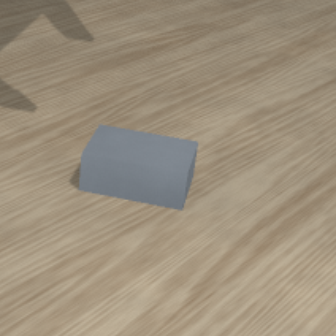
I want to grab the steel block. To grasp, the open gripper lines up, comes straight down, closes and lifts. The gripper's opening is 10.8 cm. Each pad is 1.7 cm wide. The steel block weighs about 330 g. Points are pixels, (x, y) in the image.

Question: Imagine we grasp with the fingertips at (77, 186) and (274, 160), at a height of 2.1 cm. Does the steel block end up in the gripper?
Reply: No.
